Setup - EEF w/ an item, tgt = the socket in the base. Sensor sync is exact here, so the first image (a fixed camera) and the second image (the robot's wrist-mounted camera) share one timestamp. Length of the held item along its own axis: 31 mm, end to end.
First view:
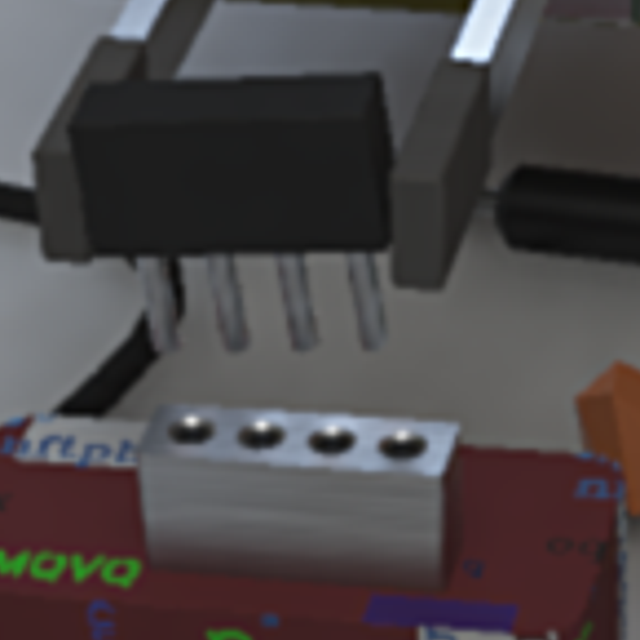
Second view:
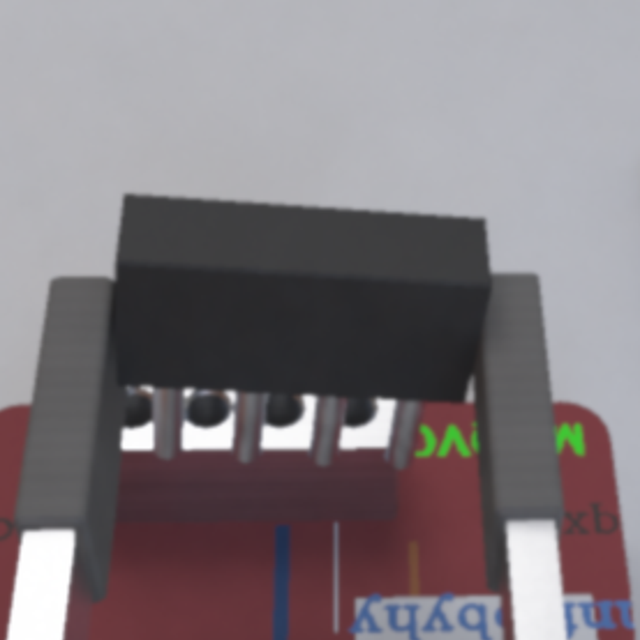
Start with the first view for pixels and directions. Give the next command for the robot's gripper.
Swing the item's tail end 6° right and 2° away from the camera, pivoting on its lower end. Shift the item 2.1 mm right and 10.7 mm toward the camera. Then push it straight in.
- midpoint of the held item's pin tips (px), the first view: (271, 344)
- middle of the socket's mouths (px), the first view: (296, 438)
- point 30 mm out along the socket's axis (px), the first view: (279, 194)
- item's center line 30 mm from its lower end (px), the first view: (224, 108)
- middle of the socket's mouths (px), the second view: (243, 408)
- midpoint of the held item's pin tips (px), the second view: (285, 452)
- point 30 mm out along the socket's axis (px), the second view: (228, 226)
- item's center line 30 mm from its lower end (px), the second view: (306, 248)
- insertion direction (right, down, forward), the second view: [-0.07, 0.62, 0.78]
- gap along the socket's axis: 5.8 mm
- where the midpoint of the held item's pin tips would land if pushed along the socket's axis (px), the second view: (286, 482)
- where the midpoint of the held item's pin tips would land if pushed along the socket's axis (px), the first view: (274, 390)
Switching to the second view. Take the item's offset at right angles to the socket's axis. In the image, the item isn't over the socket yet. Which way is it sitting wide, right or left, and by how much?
Right, 4.1 mm
